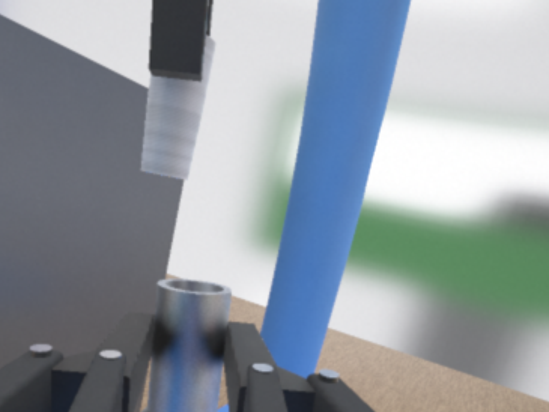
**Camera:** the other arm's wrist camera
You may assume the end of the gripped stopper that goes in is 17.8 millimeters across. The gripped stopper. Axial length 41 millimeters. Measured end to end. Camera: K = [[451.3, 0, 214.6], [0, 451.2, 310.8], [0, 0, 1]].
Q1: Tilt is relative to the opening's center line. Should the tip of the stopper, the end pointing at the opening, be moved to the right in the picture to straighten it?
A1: Yes
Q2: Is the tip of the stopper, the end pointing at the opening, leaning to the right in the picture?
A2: No
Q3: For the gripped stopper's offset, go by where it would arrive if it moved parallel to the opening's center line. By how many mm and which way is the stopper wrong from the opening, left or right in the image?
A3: 13.1 mm left
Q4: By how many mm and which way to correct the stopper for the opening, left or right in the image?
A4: 13.1 mm right
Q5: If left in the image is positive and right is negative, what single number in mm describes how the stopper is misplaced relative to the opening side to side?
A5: +13.1 mm
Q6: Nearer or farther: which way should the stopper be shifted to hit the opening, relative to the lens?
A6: Nearer
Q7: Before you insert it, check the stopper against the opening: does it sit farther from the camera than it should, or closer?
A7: Farther
